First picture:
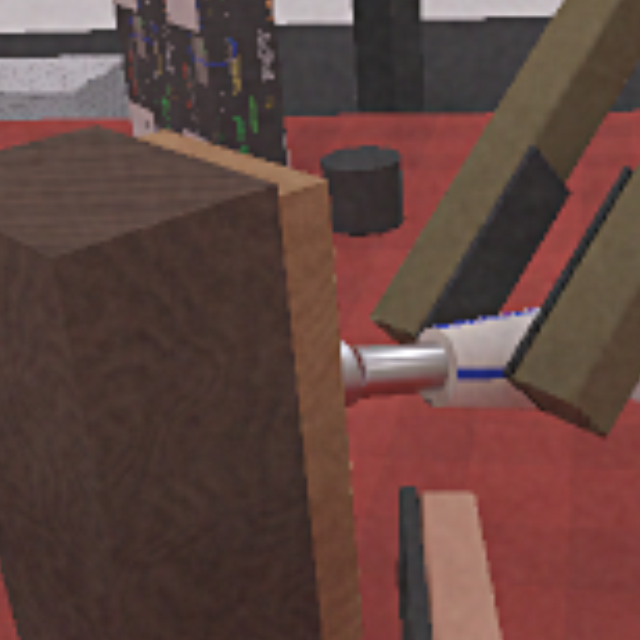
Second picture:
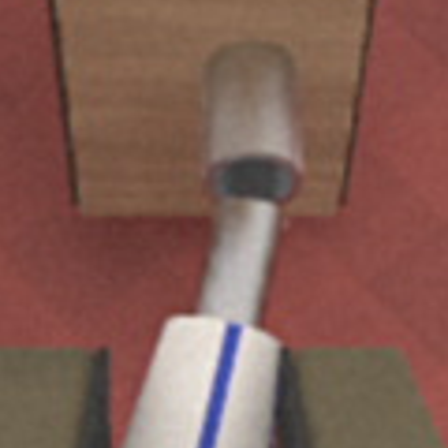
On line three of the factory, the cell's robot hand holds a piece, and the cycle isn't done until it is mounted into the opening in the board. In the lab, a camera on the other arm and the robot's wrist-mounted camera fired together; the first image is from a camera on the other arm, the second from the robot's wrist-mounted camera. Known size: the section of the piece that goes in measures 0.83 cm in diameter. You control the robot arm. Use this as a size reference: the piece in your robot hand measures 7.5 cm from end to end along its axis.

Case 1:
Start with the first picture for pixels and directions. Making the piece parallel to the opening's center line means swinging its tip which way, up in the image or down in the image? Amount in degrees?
down, 18.2°
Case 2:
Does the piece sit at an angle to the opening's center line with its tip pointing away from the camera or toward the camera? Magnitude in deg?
away, 3.1°
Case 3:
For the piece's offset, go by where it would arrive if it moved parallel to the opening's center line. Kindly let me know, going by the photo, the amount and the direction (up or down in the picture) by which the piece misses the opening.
Down, 1.3 mm
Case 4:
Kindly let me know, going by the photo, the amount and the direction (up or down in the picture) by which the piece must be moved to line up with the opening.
Up, 1.3 mm
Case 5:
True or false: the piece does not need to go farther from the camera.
True
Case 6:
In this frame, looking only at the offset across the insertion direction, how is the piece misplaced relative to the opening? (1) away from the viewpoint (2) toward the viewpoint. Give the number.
1
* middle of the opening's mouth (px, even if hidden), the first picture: (338, 371)
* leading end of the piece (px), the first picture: (353, 373)
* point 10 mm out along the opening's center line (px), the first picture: (385, 349)
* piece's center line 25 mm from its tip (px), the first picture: (481, 363)
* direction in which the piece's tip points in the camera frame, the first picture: [-0.87, 0.06, -0.48]
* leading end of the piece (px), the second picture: (252, 212)
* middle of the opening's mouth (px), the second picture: (252, 183)
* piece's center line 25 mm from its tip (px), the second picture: (205, 419)
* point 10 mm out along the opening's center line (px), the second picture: (254, 255)
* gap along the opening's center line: 0.30 cm
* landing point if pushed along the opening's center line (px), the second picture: (251, 191)
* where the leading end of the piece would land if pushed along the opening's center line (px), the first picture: (339, 379)
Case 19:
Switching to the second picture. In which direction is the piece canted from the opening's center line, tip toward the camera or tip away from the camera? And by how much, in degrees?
toward, 13.0°
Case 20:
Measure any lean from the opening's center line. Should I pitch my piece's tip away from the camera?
Yes.
